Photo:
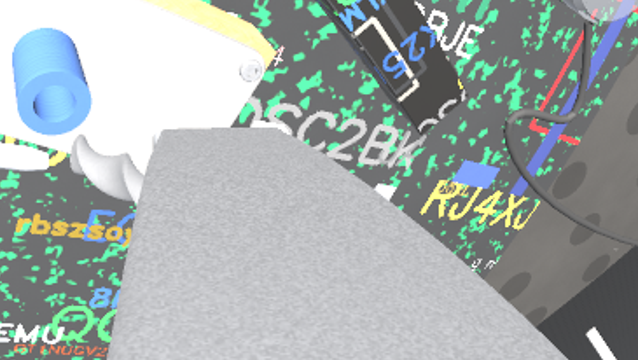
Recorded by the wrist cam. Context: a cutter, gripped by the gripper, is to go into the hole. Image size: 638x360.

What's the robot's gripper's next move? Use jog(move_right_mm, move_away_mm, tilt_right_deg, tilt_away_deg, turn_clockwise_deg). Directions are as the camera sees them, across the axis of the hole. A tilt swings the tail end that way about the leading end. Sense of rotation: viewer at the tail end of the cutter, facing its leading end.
jog(-2.8, -1.6, -18, 19, 0)
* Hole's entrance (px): (54, 104)
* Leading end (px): (78, 153)
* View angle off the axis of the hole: 31°
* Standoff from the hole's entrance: 0.0191 m
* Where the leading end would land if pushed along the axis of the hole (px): (67, 107)
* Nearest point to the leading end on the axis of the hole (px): (64, 150)
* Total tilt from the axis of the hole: 26°
